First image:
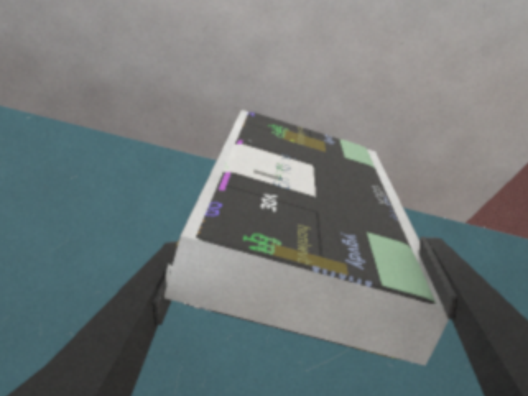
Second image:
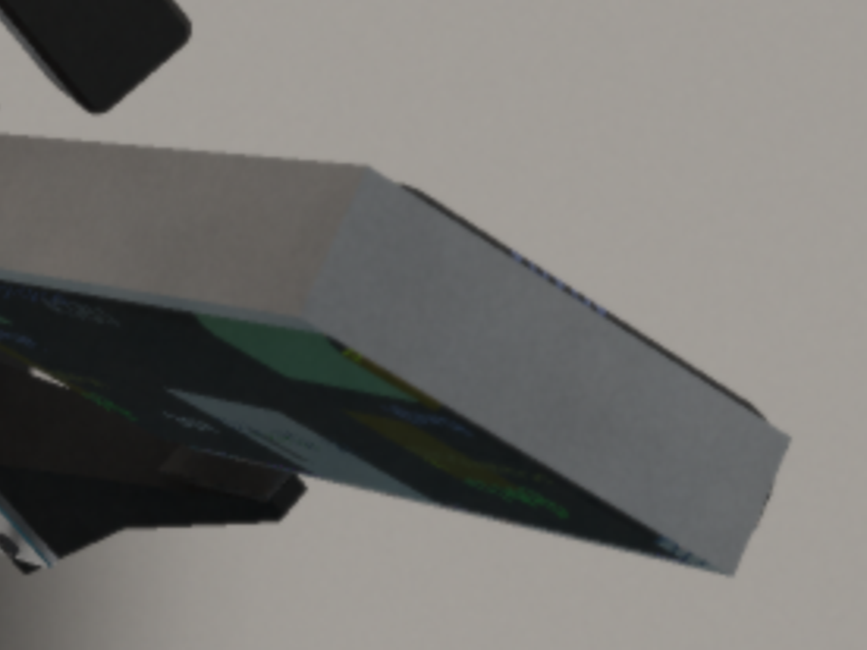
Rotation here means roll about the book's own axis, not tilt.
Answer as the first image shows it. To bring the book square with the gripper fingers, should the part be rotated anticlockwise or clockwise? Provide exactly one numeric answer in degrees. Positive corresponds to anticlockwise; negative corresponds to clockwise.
19
